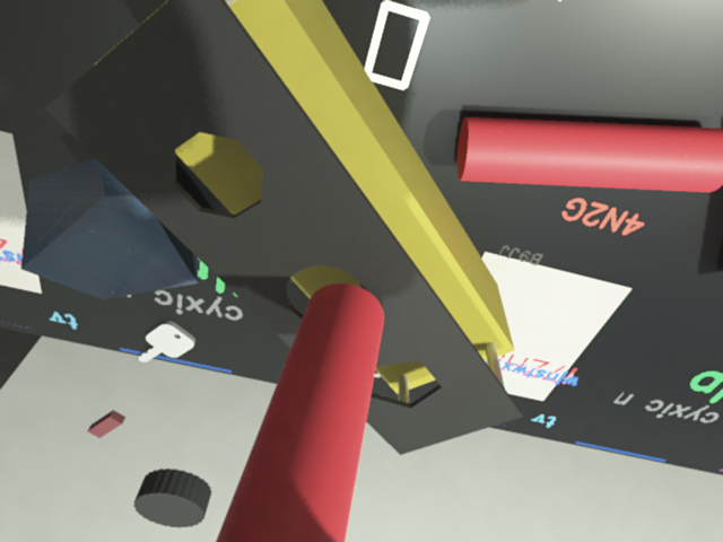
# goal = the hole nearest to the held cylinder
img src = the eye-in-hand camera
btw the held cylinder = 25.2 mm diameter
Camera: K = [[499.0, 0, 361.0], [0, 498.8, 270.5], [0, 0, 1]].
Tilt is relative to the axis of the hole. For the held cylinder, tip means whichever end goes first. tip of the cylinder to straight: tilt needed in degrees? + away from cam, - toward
-3°
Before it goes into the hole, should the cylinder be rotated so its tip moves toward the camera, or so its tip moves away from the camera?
It should be rotated so its tip moves toward the camera.
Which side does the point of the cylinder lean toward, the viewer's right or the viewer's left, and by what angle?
The viewer's right, 6°
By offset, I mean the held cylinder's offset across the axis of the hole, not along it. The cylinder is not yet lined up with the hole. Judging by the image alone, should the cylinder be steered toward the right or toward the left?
Toward the left
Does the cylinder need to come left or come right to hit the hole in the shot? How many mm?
Left, 7.5 mm
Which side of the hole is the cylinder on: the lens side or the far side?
the far side
